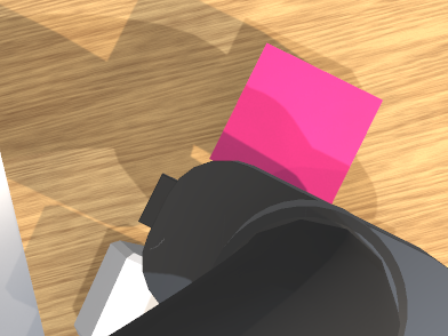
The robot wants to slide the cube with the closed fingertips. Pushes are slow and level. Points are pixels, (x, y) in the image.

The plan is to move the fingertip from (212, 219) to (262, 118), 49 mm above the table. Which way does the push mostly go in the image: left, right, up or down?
up

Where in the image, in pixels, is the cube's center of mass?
(296, 131)

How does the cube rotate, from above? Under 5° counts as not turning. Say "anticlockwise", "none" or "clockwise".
clockwise
